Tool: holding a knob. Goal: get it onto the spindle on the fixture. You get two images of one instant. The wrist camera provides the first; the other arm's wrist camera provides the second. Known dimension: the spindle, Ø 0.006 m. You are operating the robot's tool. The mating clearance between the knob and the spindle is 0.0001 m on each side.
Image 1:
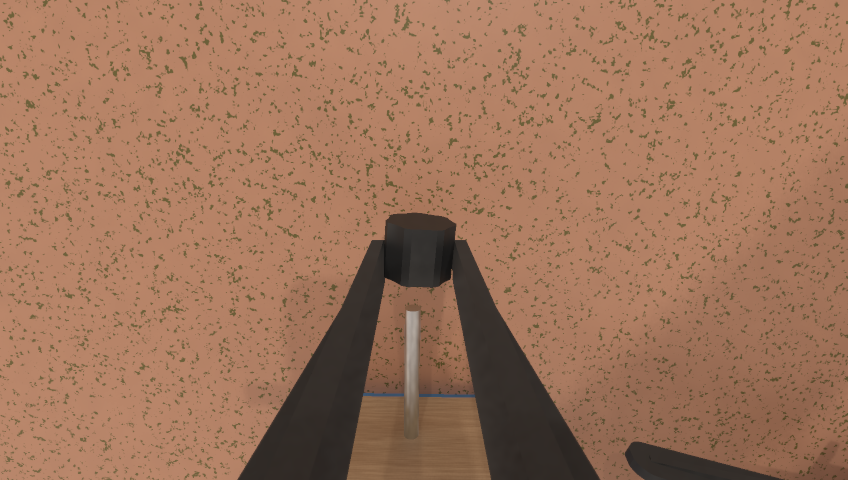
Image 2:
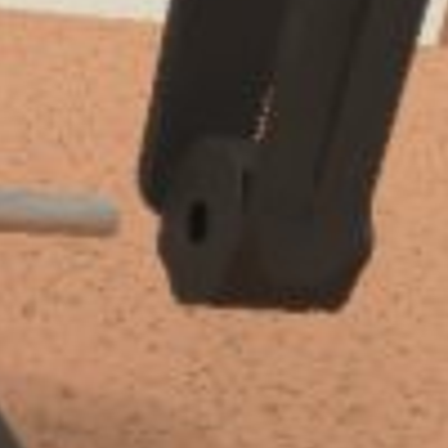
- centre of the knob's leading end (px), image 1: [416, 274]
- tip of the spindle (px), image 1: [412, 308]
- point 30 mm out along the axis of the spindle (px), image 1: [413, 230]
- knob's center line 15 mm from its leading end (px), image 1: [419, 235]
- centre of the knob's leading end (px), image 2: [198, 223]
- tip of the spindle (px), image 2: [110, 217]
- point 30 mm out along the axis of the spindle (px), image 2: [292, 228]
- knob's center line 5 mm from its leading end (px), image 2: [229, 225]
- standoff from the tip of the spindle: 13 mm
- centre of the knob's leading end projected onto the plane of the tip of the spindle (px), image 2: [114, 218]
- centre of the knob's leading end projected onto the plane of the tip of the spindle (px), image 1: [416, 308]
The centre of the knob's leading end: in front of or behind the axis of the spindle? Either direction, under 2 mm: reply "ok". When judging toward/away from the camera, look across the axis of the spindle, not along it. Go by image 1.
ok
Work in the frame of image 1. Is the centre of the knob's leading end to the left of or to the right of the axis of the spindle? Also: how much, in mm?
1 mm right
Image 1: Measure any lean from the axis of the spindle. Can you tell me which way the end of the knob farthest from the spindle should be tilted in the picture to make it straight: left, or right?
Left
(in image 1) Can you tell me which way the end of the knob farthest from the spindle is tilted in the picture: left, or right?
Right
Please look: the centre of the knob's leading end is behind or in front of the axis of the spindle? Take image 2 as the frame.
in front
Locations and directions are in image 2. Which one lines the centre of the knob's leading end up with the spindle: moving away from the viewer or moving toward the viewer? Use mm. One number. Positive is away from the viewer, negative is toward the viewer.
+1
